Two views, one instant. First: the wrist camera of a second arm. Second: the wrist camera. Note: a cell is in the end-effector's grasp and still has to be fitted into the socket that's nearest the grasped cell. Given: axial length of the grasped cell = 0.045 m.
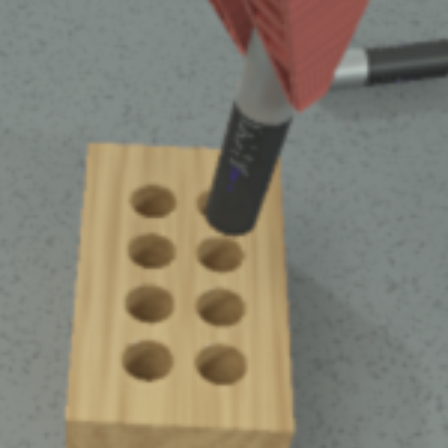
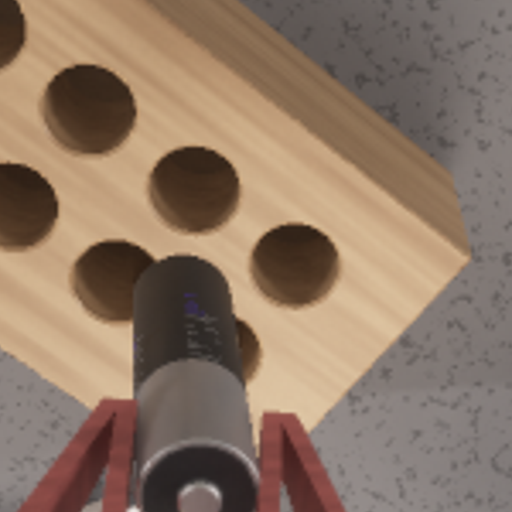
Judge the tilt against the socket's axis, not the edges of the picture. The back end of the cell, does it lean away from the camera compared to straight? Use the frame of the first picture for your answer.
No
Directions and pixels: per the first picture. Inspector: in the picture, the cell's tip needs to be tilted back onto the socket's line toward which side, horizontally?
Right
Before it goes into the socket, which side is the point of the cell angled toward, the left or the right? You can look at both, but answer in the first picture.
It's angled toward the left.
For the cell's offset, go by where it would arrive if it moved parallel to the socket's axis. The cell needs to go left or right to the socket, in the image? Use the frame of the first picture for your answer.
Right
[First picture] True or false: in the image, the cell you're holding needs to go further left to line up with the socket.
False
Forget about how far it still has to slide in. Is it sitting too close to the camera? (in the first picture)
Yes
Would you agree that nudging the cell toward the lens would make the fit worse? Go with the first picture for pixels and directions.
Yes
